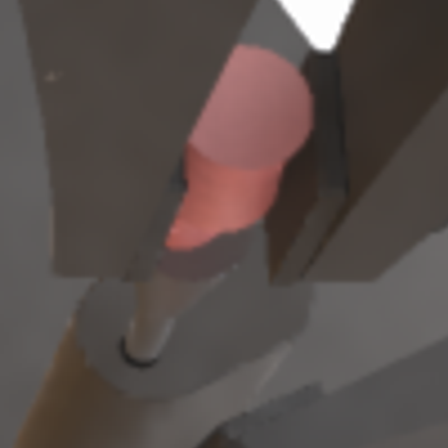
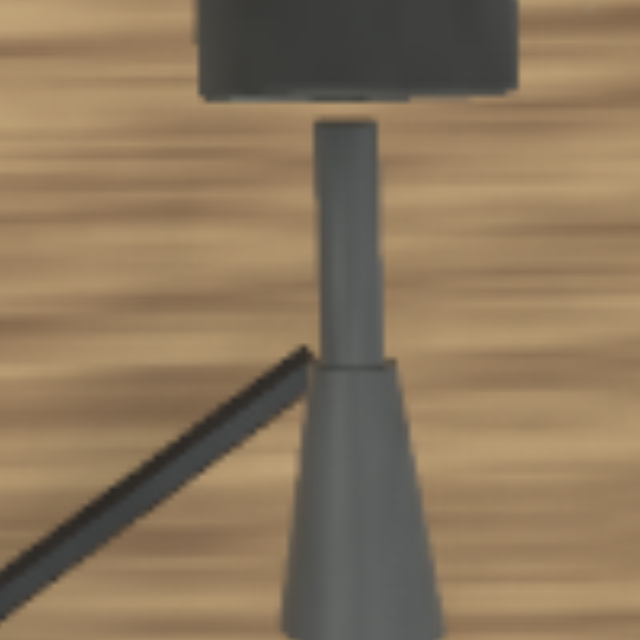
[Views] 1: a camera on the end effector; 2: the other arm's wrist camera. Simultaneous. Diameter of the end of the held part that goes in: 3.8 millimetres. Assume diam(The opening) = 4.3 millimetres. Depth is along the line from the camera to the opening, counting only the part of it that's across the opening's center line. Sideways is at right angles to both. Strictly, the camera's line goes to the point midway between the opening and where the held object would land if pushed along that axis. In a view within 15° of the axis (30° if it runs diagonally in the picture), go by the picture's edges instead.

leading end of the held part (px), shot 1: [143, 344]
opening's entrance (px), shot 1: [140, 349]
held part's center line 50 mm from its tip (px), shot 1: [239, 119]
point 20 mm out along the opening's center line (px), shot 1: [191, 258]
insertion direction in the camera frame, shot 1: [-0.09, 0.37, 0.93]
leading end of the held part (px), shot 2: [345, 121]
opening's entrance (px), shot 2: [344, 100]
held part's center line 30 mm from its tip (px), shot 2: [361, 621]
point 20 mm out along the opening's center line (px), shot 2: [353, 443]
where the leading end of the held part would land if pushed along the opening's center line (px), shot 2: [344, 100]
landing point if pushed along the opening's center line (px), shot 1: [140, 349]
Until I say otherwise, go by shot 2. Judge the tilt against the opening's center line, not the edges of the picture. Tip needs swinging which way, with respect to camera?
Away from the camera.
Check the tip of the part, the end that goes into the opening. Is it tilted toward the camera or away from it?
Toward the camera
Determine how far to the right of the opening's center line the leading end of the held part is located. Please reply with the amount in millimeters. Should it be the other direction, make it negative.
0.0
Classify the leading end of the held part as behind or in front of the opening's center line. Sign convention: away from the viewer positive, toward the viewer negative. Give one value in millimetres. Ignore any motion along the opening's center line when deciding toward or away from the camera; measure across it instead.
0.0
